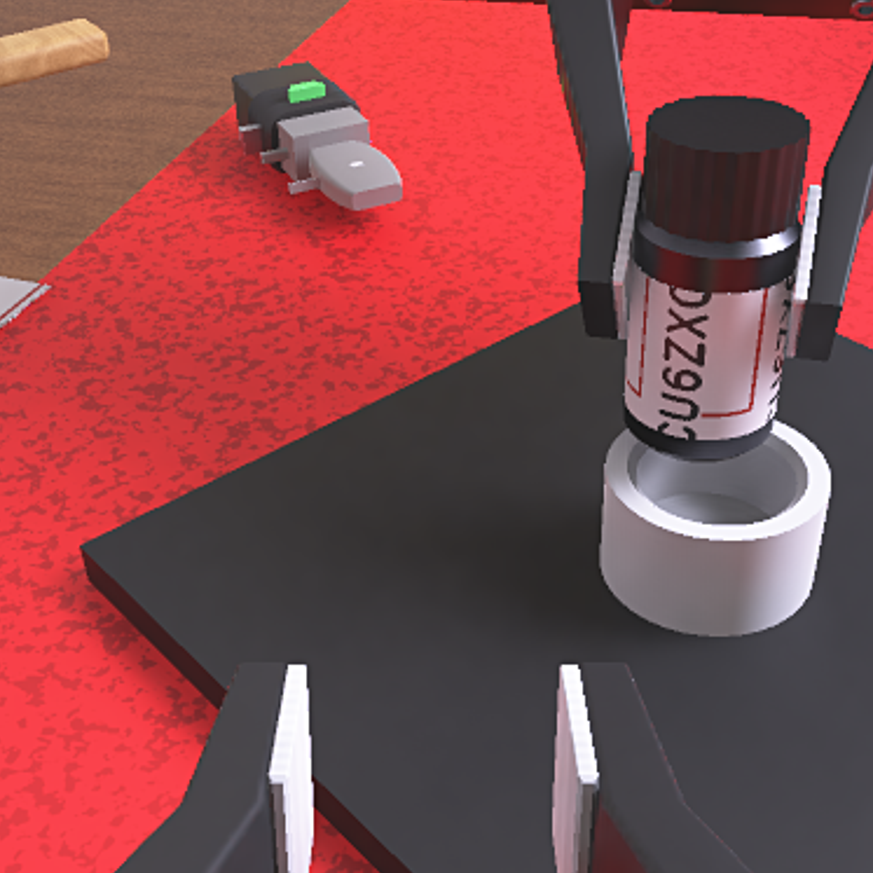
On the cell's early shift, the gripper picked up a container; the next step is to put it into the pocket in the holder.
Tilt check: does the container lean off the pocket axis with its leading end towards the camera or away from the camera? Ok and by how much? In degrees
Towards, 2°
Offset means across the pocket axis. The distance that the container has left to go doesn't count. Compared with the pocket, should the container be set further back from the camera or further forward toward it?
Further forward
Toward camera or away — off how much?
6 mm away from the camera.
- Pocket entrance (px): x=717, y=469
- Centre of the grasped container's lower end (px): x=696, y=428
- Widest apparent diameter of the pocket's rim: 162 px
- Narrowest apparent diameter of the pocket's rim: 94 px
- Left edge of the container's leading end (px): x=636, y=423
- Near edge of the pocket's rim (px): x=711, y=518
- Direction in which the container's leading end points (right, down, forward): [0.03, 0.80, 0.60]
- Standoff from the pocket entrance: 3 mm
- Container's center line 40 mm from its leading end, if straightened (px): x=723, y=180
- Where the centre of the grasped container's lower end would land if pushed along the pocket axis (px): x=694, y=444
